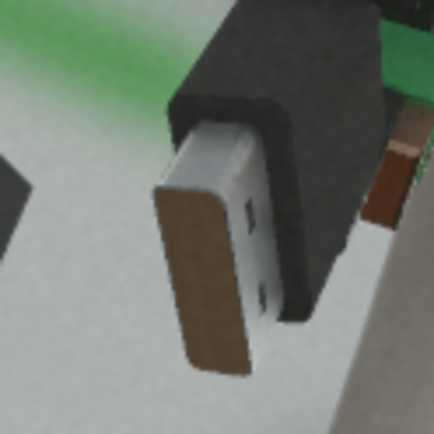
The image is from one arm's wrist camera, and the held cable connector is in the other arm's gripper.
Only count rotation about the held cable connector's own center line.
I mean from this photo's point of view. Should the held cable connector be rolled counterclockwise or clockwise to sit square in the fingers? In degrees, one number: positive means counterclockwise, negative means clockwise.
-17

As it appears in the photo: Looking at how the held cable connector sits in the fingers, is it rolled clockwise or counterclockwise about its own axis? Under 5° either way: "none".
Counterclockwise
